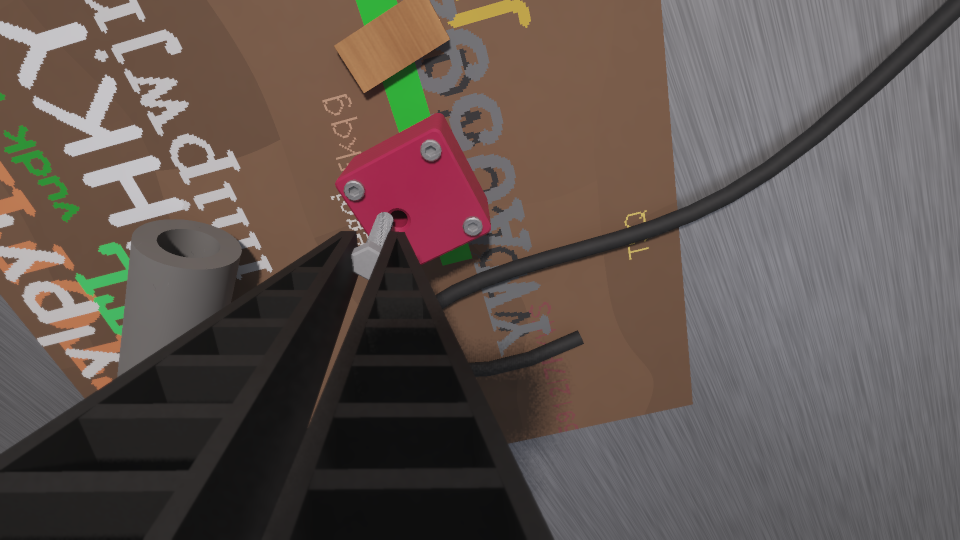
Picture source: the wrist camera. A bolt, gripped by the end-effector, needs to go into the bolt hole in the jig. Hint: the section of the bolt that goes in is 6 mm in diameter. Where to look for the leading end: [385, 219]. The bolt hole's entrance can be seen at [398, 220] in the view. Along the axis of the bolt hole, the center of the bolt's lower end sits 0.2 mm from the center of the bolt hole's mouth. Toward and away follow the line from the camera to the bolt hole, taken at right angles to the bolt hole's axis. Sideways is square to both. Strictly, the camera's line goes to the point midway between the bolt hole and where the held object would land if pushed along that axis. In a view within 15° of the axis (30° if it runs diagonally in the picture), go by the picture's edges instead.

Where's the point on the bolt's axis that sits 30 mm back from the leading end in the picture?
[370, 257]

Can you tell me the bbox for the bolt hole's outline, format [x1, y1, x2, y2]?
[388, 211, 407, 228]

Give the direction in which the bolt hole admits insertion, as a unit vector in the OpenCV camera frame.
[-0.03, -0.45, 0.89]

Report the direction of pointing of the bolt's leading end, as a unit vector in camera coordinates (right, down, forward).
[-0.03, -0.45, 0.89]

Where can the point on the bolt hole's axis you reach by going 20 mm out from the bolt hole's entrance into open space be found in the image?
[390, 244]

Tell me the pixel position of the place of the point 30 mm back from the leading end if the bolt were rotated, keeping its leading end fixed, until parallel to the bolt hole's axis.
[370, 257]

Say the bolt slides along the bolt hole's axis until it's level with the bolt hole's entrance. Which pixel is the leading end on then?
[385, 219]

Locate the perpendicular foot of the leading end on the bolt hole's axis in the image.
[397, 220]

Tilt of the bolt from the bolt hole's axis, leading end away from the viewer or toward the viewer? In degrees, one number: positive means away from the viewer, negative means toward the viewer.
0

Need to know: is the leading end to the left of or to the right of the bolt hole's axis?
left

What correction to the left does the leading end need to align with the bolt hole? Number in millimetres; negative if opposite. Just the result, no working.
-4.2
